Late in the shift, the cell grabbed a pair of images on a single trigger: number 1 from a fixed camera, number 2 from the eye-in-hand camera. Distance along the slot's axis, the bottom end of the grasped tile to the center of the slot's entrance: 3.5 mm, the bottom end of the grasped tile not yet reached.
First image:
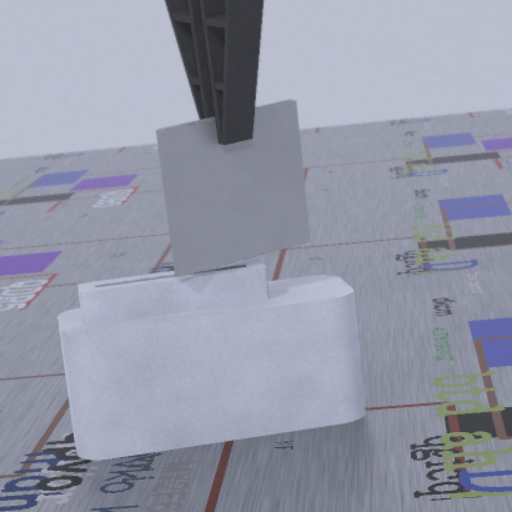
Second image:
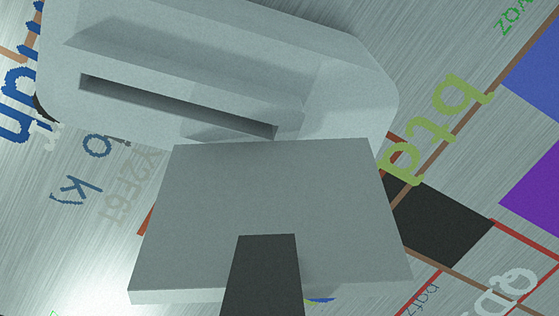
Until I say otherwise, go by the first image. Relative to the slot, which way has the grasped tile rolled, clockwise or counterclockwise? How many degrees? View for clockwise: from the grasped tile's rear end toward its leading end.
Counterclockwise, 20°
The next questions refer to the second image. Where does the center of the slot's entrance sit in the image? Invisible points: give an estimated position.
(182, 108)
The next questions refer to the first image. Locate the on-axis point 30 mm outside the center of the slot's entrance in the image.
(161, 194)
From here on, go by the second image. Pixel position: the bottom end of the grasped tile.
(271, 147)
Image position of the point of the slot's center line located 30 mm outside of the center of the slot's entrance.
(166, 160)
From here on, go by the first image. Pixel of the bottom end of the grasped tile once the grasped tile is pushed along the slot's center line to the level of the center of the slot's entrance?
(245, 267)
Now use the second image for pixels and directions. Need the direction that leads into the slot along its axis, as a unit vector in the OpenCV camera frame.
[-0.07, -0.47, 0.88]
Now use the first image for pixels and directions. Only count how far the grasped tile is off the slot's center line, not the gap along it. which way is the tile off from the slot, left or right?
right
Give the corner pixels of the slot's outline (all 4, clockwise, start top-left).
(95, 284), (244, 264), (246, 266), (96, 287)
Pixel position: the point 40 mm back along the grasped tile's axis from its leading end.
(231, 150)
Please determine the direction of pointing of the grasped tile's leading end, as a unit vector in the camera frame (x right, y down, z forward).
[0.11, 0.95, 0.30]
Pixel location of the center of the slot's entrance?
(171, 275)
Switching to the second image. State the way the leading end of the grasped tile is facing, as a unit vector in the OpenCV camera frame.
[-0.02, -0.54, 0.84]
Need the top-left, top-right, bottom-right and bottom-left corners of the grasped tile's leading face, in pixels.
(174, 144), (367, 137), (366, 150), (176, 157)
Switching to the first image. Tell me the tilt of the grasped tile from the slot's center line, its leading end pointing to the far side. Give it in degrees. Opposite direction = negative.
+6
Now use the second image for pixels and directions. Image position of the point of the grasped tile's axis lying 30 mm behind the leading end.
(270, 215)
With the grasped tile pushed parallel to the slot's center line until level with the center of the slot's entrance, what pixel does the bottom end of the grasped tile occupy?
(270, 141)
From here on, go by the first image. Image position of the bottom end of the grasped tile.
(243, 257)
